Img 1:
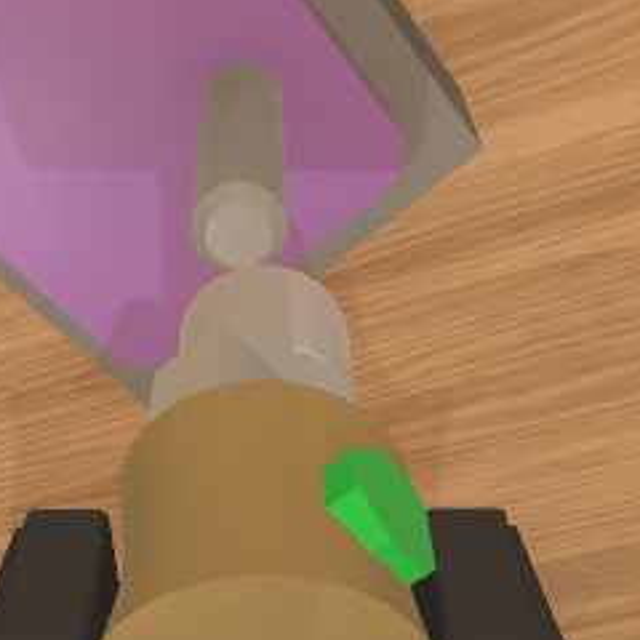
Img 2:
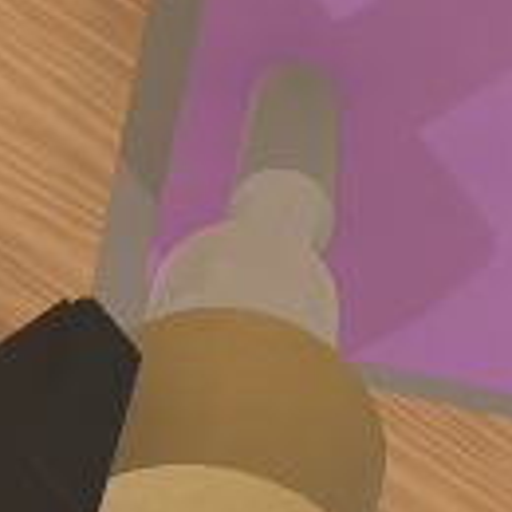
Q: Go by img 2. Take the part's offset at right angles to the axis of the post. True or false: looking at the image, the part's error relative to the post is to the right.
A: False
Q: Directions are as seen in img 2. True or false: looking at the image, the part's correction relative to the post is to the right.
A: True
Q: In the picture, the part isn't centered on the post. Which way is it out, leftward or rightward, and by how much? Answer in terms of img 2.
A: Leftward, 2.7 mm
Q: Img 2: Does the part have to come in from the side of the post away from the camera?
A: No
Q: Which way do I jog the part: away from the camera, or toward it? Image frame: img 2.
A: away
